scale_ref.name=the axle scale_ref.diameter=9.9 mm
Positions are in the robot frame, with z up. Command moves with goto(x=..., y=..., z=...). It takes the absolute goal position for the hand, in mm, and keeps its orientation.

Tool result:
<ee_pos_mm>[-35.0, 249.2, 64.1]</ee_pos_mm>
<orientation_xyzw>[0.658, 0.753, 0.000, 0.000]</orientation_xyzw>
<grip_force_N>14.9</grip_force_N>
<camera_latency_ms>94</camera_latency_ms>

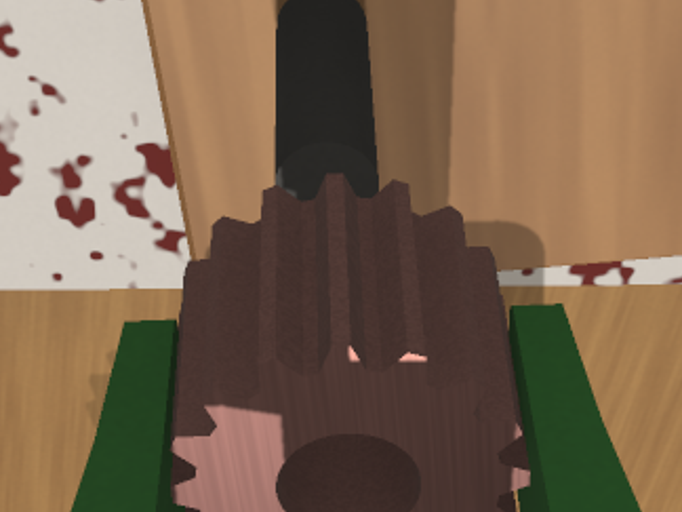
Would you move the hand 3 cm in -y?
goto(x=-35.0, y=219.2, z=64.1)

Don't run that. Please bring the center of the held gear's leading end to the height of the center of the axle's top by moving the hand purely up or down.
goto(x=-35.0, y=249.2, z=38.8)
